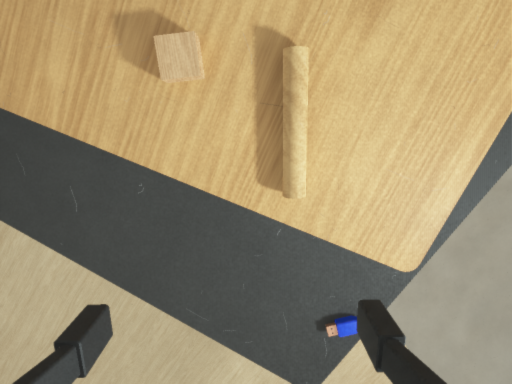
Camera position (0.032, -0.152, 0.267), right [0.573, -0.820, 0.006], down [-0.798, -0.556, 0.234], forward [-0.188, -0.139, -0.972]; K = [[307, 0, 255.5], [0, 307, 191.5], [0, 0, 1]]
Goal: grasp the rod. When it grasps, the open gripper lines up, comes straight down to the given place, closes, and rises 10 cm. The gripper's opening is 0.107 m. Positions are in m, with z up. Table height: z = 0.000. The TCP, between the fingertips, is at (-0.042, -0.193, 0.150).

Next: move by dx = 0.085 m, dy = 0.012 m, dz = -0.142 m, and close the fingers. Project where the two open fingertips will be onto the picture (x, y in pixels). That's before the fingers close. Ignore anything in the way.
(226, 129) and (355, 127)

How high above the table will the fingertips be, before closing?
0.008 m

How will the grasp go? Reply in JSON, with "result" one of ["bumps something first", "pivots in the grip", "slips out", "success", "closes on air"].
{"result": "success"}
